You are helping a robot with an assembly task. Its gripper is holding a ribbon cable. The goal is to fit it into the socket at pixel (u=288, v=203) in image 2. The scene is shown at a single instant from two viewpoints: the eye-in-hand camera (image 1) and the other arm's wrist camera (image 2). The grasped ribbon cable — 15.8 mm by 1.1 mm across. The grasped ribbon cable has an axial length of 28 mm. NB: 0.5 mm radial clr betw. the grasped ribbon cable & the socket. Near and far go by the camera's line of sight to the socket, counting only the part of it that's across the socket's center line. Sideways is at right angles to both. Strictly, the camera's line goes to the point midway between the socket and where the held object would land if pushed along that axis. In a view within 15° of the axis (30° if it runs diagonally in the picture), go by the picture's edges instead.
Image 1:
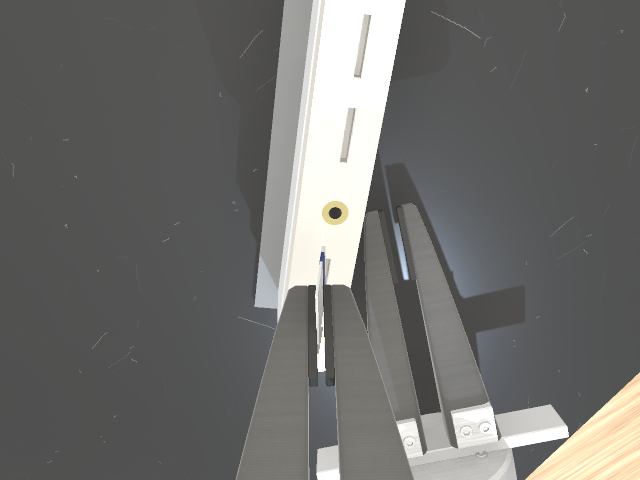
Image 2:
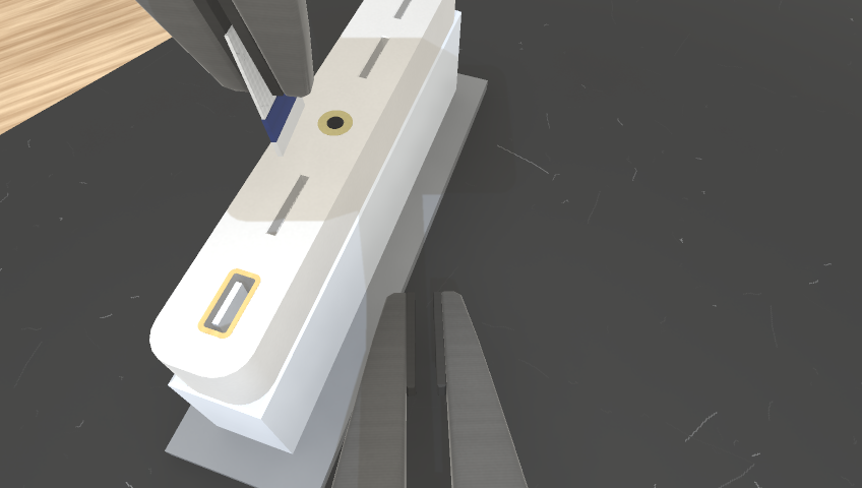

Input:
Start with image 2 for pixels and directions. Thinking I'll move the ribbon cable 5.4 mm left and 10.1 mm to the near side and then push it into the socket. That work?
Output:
Not yet. Swing the ribbon cable's rear end 5° right and 6° to the near side, pivoting on its tip. Twist it 9° clockwise, as seen from its rear end. Then make that move, and guide it straight in.
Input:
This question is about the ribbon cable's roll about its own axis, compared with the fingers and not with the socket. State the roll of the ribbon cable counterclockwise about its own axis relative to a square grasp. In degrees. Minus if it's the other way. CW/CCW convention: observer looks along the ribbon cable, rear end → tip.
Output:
0
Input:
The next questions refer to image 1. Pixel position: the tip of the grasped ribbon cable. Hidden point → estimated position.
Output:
(324, 268)
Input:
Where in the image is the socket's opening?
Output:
(324, 280)
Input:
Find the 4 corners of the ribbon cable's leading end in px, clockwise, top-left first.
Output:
(321, 246), (325, 246), (326, 290), (323, 290)
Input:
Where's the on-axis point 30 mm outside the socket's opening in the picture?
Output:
(330, 336)
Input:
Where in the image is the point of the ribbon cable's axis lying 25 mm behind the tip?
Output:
(318, 313)
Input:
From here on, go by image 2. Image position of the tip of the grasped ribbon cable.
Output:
(291, 129)
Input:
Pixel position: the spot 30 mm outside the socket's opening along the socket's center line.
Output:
(253, 101)
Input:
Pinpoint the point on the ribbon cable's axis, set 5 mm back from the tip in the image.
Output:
(284, 111)
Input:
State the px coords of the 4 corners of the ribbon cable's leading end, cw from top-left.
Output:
(300, 105), (305, 105), (282, 156), (277, 156)
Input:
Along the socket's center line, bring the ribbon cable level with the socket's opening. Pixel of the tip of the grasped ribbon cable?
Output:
(301, 163)
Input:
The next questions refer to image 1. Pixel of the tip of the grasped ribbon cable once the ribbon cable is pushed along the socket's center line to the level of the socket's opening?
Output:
(322, 251)
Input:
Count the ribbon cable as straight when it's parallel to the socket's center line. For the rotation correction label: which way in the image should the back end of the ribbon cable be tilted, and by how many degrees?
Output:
Right, 7°
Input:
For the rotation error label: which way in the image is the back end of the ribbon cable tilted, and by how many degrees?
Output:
Left, 7°
